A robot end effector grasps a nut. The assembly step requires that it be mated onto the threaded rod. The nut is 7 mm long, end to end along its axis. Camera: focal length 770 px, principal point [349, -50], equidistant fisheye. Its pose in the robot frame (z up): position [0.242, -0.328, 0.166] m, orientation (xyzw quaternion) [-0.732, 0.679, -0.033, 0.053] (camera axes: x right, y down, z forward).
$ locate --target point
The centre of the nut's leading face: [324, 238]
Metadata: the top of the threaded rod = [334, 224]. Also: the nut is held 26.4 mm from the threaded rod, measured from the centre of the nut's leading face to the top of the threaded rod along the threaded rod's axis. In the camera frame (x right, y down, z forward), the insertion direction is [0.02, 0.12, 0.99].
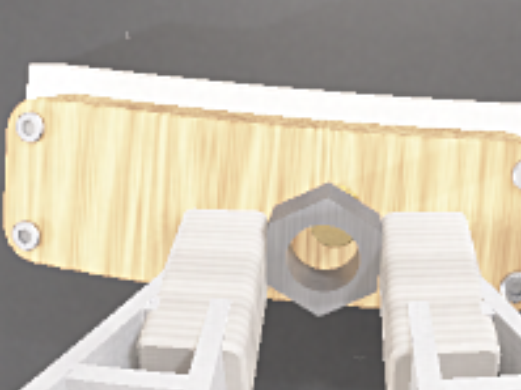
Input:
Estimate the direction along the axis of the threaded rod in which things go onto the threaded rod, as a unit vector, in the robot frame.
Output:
[0.00, 0.00, -1.00]

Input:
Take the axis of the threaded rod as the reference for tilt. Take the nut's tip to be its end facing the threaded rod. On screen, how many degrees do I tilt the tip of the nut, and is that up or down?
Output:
6°, down

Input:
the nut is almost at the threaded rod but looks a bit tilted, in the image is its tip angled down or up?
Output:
its tip is angled up.

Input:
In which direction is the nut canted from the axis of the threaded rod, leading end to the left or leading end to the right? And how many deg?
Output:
left, 1 deg

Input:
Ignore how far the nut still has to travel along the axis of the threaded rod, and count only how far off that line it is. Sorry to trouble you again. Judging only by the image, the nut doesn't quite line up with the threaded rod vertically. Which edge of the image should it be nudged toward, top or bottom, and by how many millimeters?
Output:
Bottom, 4.5 mm

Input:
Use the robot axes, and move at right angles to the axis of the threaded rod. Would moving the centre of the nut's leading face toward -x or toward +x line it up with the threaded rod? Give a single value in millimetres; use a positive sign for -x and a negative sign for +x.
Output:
+4.5

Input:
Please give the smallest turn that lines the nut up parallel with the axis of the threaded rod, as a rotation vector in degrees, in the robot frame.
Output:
[-2, 6, 0]

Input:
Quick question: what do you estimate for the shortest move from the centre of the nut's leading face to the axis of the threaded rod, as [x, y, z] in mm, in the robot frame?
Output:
[-4.5, -0.4, 0.0]
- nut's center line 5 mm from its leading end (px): [323, 253]
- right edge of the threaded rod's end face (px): [359, 224]
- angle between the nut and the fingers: 13 deg
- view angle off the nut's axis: 21 deg
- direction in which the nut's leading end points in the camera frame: [0.00, 0.02, 1.00]
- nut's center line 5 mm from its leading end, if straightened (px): [322, 248]
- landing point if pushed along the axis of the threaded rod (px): [334, 196]
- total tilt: 6 deg
